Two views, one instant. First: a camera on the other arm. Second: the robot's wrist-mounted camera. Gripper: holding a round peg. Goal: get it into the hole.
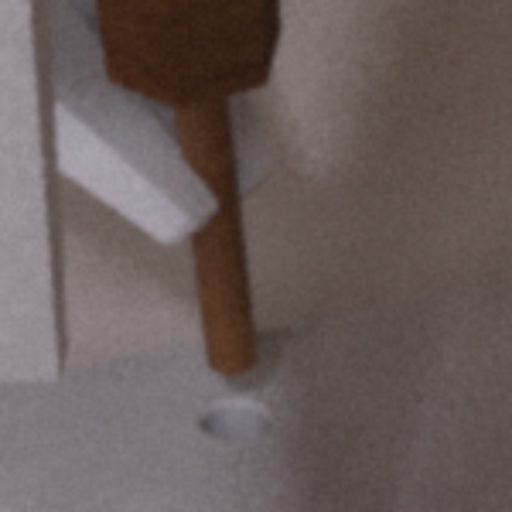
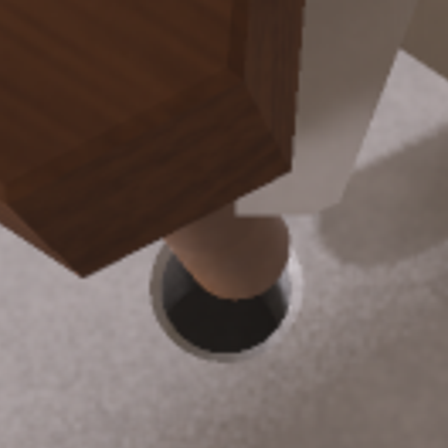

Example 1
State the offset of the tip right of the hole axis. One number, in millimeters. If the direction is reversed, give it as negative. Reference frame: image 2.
0.5
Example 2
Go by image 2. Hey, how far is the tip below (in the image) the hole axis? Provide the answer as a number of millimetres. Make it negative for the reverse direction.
-0.6
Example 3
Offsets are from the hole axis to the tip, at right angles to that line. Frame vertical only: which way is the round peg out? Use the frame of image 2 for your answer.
Toward the top
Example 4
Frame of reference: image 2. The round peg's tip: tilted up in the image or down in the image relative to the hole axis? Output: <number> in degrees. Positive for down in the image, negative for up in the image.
-0.6
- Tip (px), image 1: [232, 362]
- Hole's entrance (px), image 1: [234, 419]
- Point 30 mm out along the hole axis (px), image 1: [232, 162]
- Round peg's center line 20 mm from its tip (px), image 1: [213, 206]
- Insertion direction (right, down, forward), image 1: [0.01, 0.75, 0.66]
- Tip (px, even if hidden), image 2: [239, 249]
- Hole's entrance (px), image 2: [226, 287]
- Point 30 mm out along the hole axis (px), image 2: [242, 144]
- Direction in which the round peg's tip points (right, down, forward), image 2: [0.21, 0.06, 0.98]
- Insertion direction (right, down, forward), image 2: [0.04, 0.07, 1.00]
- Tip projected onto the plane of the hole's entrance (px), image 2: [236, 275]
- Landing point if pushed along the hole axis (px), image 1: [233, 415]
